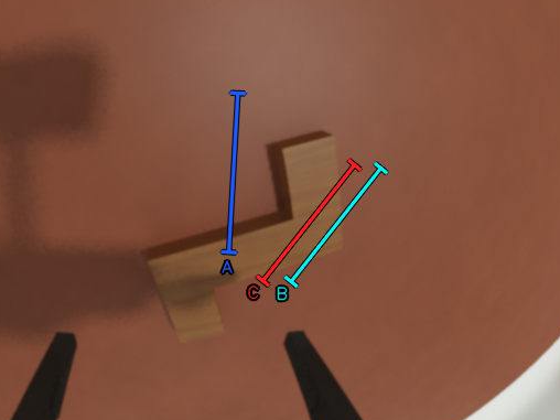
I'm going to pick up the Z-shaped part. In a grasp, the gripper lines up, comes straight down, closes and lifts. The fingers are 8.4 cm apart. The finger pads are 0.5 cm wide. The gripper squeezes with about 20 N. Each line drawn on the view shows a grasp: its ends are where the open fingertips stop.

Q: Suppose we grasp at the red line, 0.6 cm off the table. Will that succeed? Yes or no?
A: No
